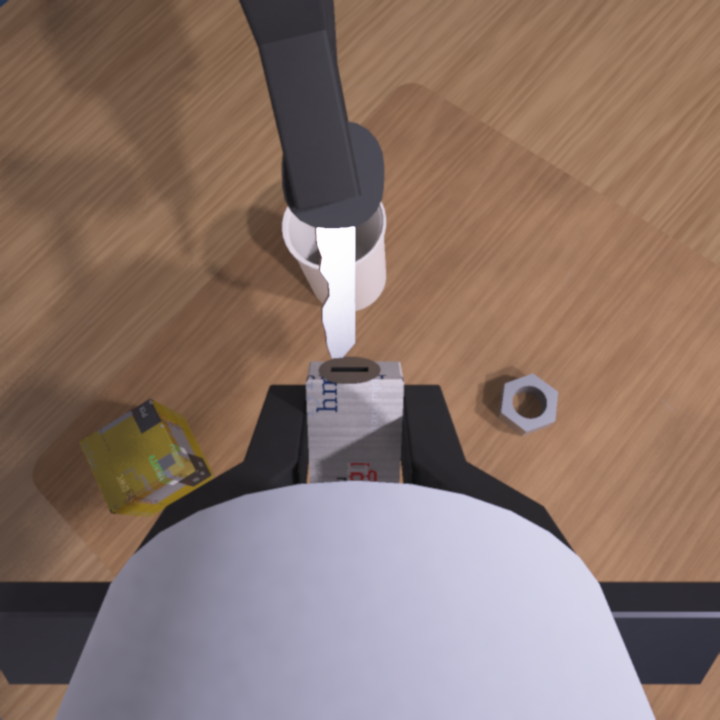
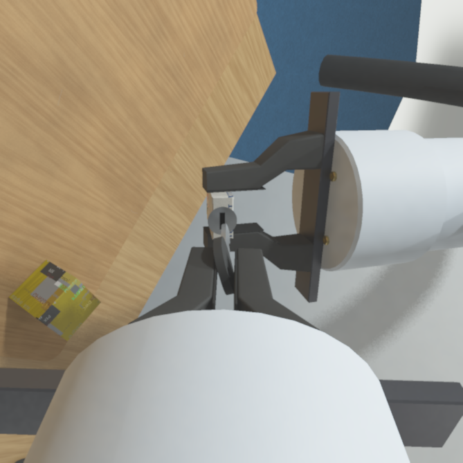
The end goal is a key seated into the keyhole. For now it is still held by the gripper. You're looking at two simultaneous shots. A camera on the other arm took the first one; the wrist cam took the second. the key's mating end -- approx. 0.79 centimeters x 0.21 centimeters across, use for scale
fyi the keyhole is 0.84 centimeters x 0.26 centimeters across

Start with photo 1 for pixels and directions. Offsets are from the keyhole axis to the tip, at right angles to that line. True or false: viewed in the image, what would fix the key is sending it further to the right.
True
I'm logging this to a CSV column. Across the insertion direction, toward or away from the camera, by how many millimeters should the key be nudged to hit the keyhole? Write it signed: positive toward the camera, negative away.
-1
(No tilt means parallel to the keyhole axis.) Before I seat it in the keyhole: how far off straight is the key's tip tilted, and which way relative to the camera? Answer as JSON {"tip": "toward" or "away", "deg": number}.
{"tip": "toward", "deg": 8}
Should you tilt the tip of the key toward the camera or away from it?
away
